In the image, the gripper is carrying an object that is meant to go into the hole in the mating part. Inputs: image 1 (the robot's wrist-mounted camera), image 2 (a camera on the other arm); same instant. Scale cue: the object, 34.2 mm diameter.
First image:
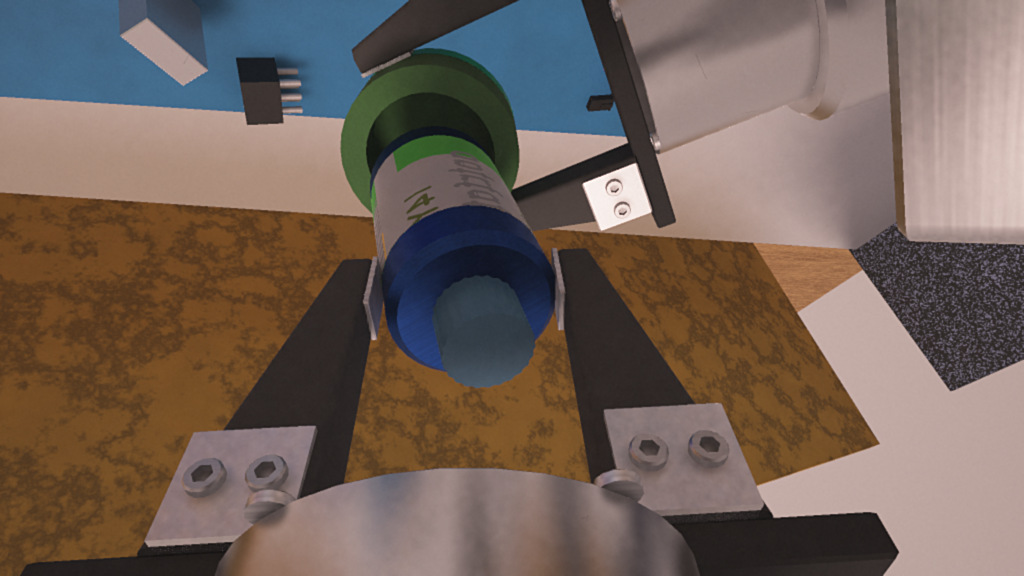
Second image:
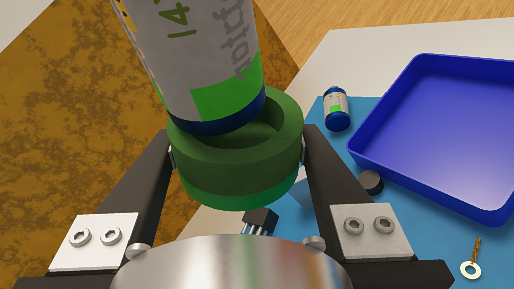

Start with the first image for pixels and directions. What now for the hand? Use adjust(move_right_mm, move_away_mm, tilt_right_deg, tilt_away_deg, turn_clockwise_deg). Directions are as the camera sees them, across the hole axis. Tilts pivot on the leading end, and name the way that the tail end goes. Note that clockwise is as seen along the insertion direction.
adjust(-1.9, -5.8, -12, 0, 0)
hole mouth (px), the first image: (431, 157)
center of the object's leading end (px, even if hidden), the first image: (433, 184)
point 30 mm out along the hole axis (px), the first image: (422, 201)
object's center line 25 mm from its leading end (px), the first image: (447, 227)
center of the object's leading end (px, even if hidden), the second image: (218, 103)
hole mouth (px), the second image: (235, 116)
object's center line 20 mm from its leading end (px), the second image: (203, 55)
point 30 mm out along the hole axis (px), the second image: (228, 33)
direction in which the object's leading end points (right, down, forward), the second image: [0.13, 0.63, 0.77]
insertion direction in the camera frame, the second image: [0.02, 0.75, 0.66]
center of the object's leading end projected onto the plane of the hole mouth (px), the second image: (219, 113)
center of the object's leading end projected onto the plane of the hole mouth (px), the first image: (434, 178)
